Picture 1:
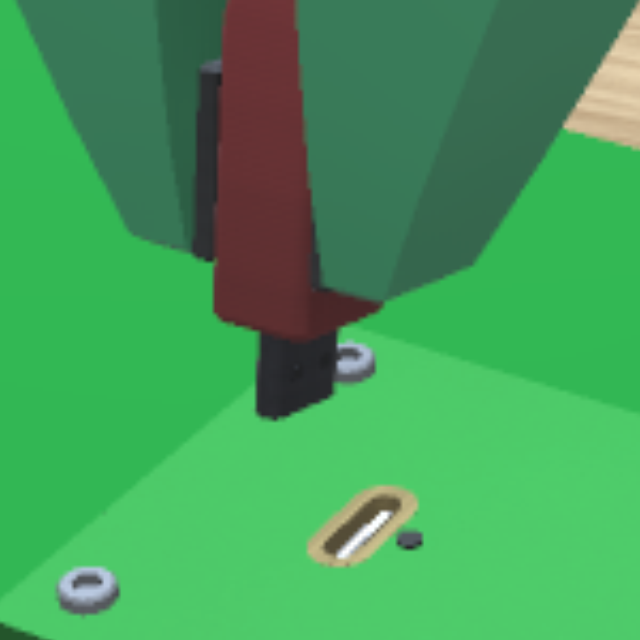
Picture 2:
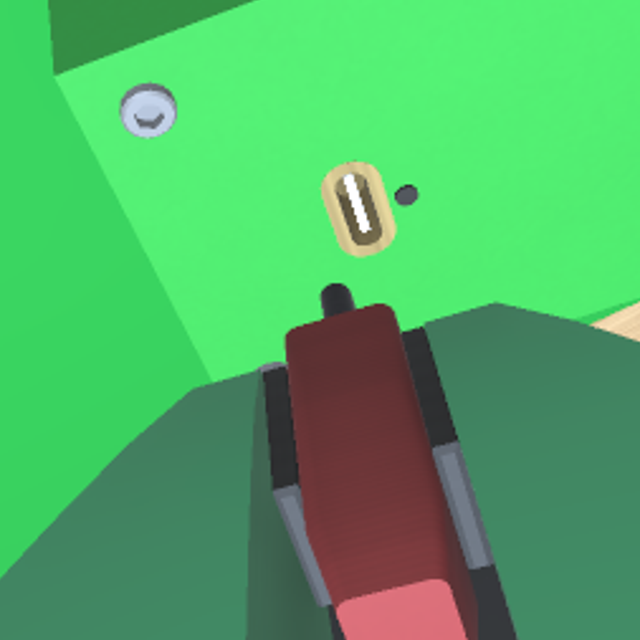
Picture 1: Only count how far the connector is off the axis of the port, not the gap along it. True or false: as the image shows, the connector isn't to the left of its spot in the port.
False

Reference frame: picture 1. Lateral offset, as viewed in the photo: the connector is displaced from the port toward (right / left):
Left

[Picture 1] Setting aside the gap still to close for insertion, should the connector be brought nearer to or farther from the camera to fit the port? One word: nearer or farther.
nearer

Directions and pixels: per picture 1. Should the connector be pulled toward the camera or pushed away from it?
pulled

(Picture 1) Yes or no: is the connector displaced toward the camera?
No

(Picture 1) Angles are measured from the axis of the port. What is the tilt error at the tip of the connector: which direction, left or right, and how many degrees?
Left, 7°

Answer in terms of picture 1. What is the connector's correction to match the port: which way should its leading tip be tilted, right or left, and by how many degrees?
Right, 7 degrees

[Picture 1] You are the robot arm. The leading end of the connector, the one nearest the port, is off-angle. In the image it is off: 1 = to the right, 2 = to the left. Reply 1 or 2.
2

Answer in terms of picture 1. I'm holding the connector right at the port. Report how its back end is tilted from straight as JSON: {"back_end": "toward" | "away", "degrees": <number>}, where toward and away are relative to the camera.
{"back_end": "away", "degrees": 14}

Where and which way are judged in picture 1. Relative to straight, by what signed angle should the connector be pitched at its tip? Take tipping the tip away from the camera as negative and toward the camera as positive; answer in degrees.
-14°

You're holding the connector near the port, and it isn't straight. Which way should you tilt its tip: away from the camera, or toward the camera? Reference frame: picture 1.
away
